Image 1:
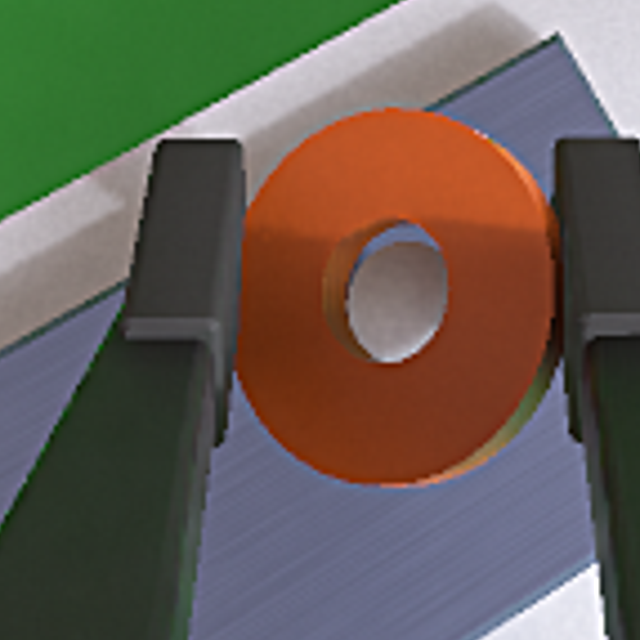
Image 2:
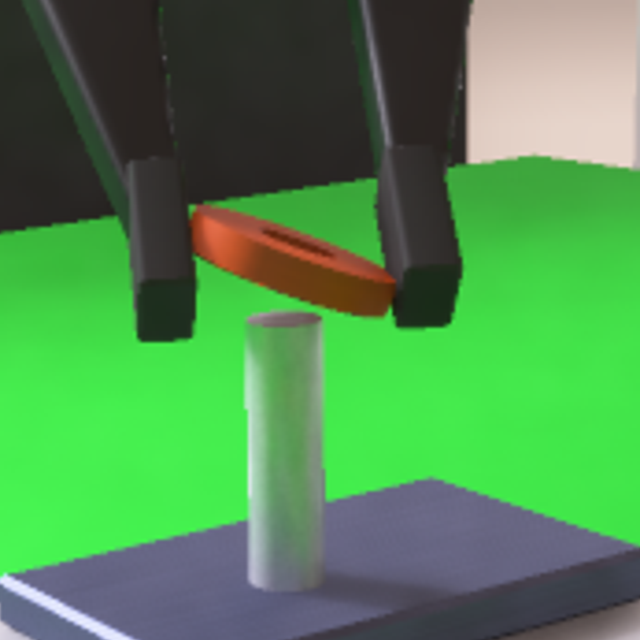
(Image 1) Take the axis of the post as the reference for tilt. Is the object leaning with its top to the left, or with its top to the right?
Top to the left
